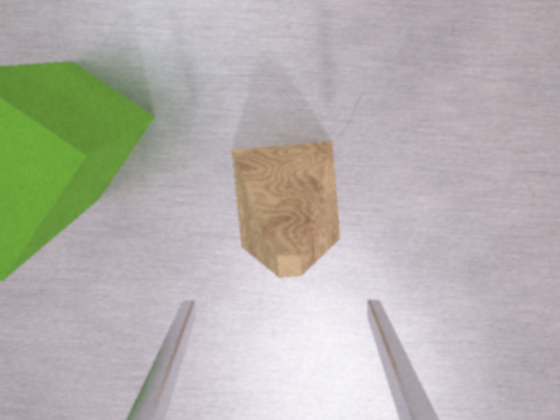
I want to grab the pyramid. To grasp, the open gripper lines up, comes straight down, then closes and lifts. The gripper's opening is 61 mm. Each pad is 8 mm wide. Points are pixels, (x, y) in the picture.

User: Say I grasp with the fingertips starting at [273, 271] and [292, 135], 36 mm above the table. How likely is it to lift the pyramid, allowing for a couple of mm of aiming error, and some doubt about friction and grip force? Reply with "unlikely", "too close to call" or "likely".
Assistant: likely
